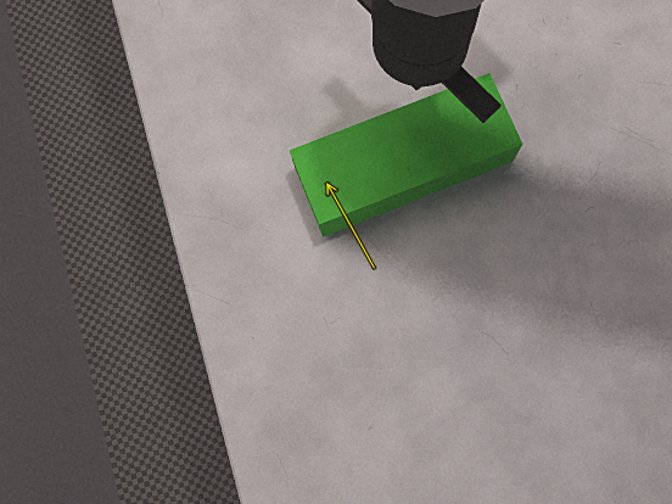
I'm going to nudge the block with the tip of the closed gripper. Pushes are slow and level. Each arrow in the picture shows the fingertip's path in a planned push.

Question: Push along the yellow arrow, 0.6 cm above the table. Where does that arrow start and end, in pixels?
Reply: From [374, 267] to [327, 184]

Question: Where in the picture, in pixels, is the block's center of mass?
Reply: [405, 156]

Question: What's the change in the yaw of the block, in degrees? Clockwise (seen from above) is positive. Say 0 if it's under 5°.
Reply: 28
